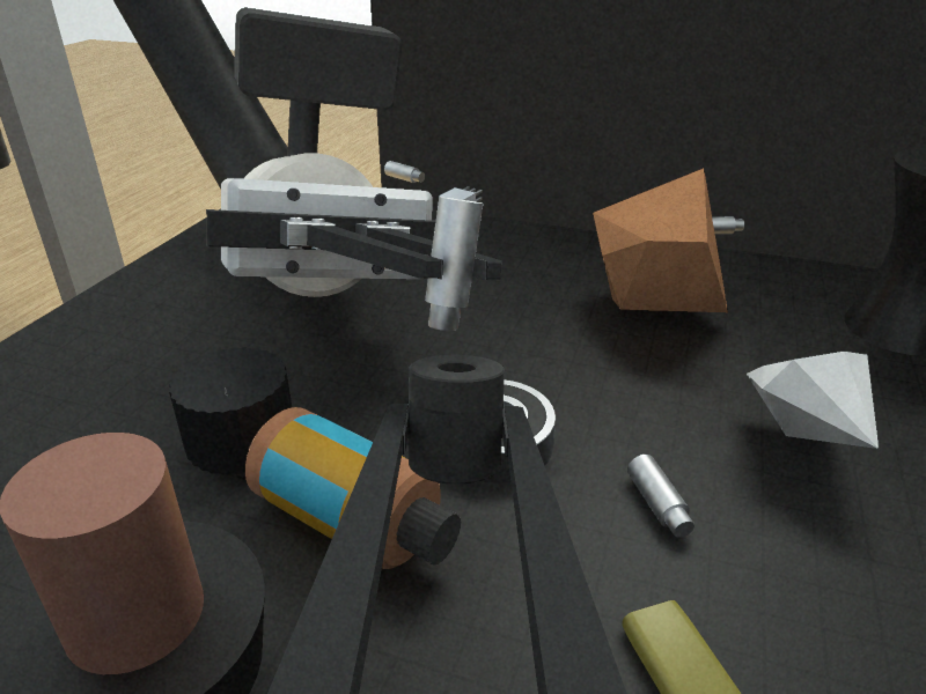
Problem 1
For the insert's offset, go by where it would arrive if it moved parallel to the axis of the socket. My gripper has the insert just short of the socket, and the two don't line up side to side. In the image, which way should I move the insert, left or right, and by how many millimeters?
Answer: Right, 3.5 mm
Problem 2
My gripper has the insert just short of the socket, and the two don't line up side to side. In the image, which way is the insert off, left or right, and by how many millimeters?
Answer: Left, 3.5 mm
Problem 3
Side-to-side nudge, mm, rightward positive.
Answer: 3.5 mm
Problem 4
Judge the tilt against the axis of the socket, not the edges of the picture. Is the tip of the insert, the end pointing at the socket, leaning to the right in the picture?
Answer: No
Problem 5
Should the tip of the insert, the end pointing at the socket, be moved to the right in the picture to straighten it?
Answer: Yes
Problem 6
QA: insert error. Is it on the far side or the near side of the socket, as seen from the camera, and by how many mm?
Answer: Far side, 15.2 mm
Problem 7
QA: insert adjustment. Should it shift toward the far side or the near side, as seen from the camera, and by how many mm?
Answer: Near side, 15.2 mm
